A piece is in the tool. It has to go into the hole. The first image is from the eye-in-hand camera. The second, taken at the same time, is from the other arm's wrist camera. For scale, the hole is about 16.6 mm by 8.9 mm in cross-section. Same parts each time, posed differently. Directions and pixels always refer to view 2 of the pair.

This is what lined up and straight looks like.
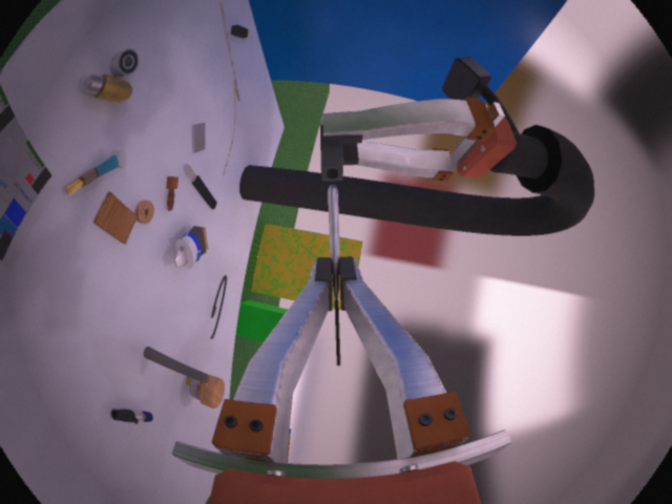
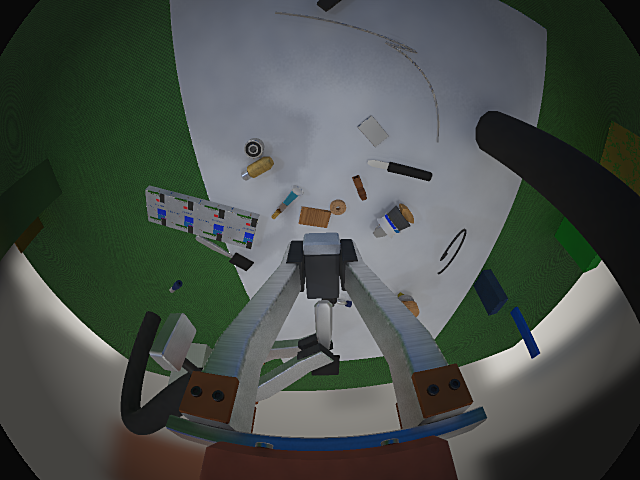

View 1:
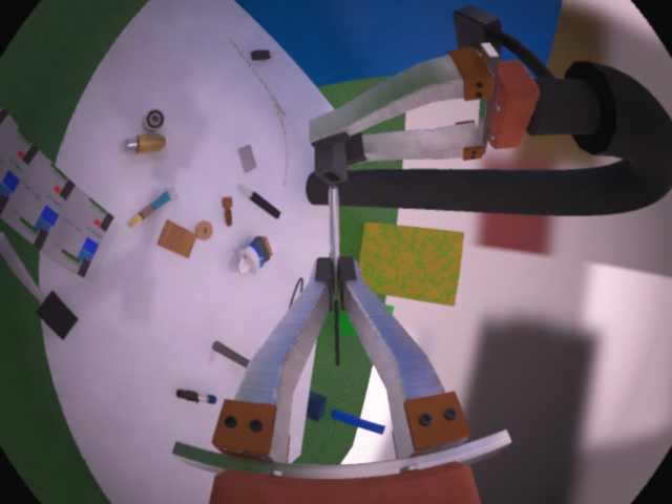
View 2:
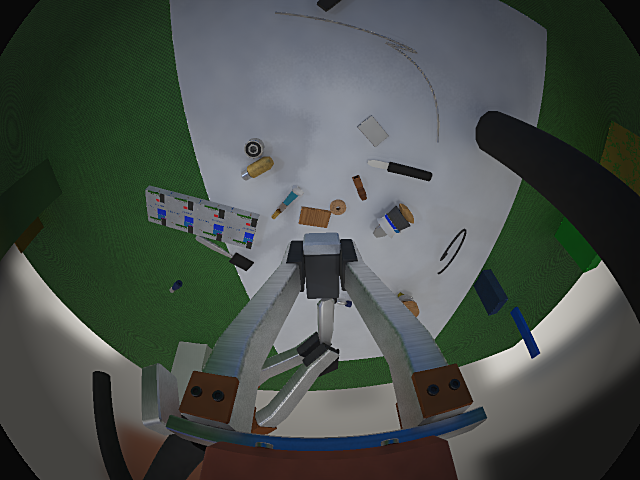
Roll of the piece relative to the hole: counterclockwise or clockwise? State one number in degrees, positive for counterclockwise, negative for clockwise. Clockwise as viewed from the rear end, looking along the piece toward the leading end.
-25
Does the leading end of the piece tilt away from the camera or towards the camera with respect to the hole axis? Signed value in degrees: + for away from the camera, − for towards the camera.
0
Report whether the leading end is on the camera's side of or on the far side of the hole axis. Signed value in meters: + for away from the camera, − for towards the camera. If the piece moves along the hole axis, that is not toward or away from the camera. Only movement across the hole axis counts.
-0.0001
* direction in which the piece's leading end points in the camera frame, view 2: [-0.01, -0.88, -0.47]
